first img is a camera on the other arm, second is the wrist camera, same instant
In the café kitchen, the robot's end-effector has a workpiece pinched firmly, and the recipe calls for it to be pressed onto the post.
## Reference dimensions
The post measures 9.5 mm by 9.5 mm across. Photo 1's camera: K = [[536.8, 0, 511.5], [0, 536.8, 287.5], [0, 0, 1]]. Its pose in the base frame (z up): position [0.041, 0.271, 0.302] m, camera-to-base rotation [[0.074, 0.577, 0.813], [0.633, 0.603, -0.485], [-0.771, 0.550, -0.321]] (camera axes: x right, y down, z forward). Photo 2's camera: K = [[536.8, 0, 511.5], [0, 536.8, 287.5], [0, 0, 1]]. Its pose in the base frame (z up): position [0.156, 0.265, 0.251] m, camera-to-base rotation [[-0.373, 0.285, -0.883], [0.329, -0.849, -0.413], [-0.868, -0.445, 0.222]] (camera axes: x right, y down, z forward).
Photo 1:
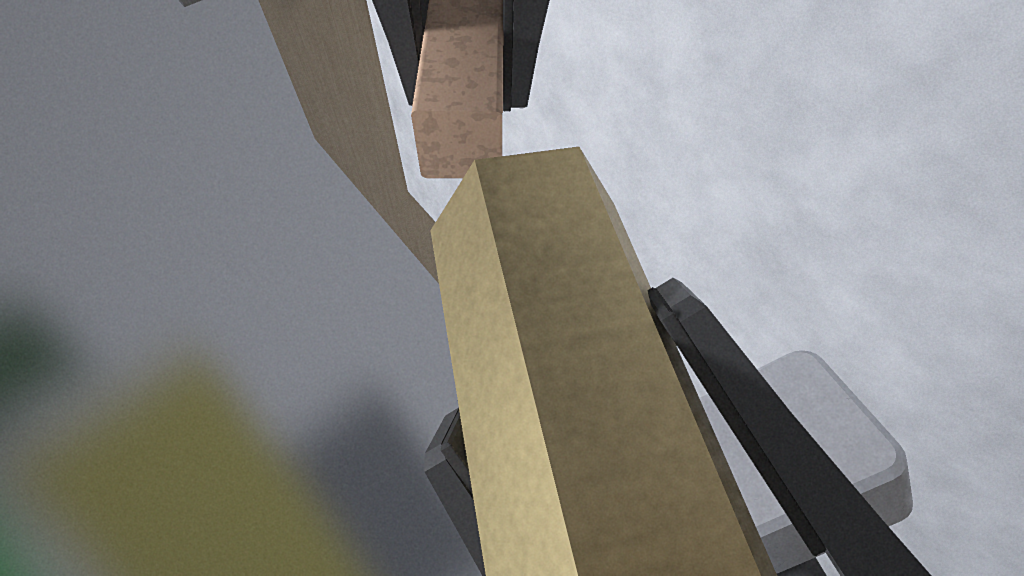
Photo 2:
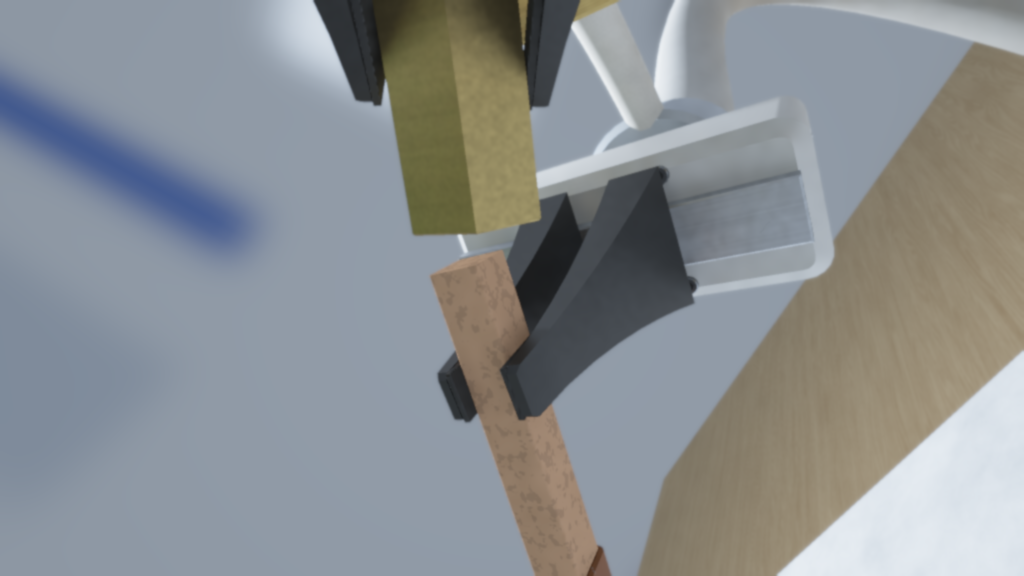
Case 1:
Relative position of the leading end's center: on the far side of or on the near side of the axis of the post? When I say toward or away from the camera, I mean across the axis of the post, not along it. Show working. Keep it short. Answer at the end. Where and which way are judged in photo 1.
Photo 1: leading end at (523,214), post at (459,147)
Photo 2: leading end at (477,222), post at (466,262)
Let g be the gap along the axis, d the offset away from photo 1's camera, and s the offset to the right in photo 1
s ≈ 7.3 mm
In photo 1 it looks 6.5 mm out along the axis: 0.66 g + 0.75 d - 0.07 s = 6.5
In photo 2 it looks 5.1 mm out along the axis: 0.99 g - 0.1 d - 0.07 s = 5.1
Solving: g = 6.1 mm, d = 4.0 mm
Final answer: far side
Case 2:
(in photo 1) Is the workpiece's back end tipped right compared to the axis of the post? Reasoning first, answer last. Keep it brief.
Leading end at (523,214)
30 mm back along its center line: (606,489)
If it were straight, that would be at (530,499)
The difference has a component of 75.4 px right
At about 12.59 px/mm, that's 75.4 / 12.59 = 6.0 mm
Its back end leans asin(6.0 / 30) = 12° that way, so its leading end points left
Final answer: yes
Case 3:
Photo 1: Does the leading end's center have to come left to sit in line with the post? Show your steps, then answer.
Leading end at (523,214), post at (459,147)
Gap along the axis ≈ 6.1 mm
Pushed straight on, it lands at (523,175)
Its miss has a component of 64.3 px right
Scale that way ≈ 8.81 px/mm
Offset = 64.3 / 8.81 = 7.3 mm
Final answer: yes
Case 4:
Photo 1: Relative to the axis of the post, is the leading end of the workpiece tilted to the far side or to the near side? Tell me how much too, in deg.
far side, 1°
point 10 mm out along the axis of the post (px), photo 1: (454,215)
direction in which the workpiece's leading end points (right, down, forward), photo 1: [-0.20, -0.80, 0.56]
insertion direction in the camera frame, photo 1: [0.00, -0.83, 0.56]
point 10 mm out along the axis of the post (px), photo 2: (446,203)
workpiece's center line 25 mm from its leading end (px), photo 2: (452,40)
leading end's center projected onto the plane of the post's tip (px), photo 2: (490,261)
